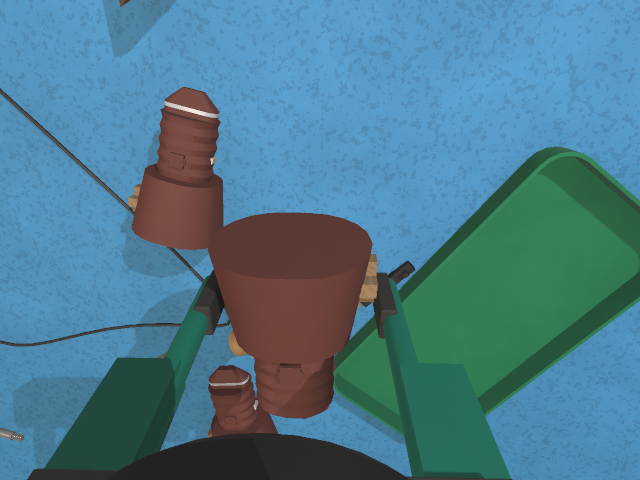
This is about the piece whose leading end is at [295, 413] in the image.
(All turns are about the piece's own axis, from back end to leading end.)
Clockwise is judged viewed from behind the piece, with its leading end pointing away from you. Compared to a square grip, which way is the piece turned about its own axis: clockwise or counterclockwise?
clockwise
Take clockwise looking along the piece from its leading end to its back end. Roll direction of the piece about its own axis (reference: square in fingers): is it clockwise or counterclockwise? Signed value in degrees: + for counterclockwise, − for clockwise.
2
